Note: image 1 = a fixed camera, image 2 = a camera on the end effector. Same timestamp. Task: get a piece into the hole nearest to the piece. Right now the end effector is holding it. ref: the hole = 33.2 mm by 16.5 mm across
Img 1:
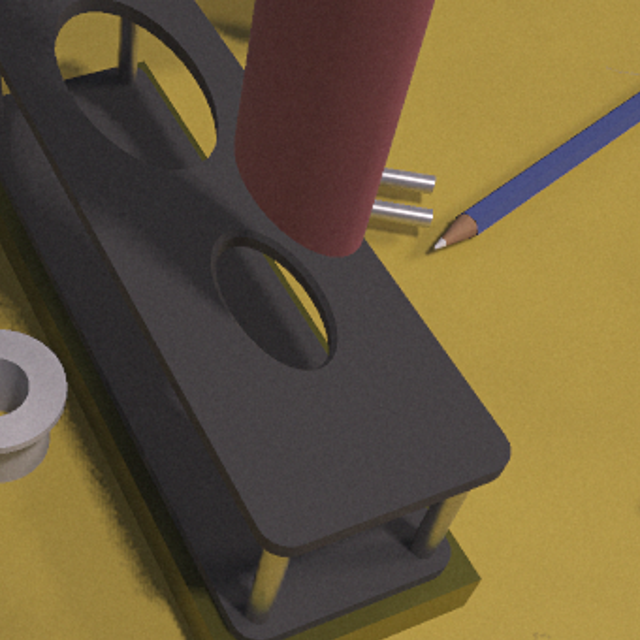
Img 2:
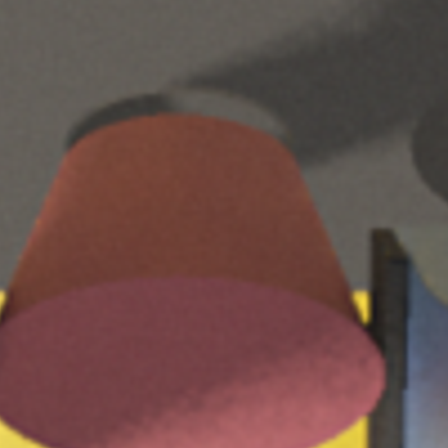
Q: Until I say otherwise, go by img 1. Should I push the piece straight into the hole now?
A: Yes. It's lined up and straight, so guide it straight in.
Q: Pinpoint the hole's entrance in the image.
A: (272, 297)
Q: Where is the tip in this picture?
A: (297, 184)
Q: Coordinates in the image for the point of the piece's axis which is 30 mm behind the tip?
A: (332, 25)
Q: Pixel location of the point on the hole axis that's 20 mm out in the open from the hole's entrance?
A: (289, 218)
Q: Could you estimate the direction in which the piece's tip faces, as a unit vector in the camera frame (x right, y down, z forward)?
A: [-0.04, 0.54, 0.84]
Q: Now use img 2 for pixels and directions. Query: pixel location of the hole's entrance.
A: (179, 146)
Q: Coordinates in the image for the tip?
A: (179, 173)
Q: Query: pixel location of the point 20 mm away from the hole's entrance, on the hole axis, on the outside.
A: (179, 165)
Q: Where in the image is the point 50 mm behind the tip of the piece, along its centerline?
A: (179, 239)
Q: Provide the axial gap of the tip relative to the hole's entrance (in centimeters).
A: 2.78 cm
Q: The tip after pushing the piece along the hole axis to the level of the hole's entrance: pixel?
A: (179, 146)
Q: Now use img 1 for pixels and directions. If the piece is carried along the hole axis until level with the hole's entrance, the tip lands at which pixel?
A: (272, 297)
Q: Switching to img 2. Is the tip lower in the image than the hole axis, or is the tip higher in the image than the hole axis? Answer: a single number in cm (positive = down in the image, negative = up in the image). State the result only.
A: 0.00
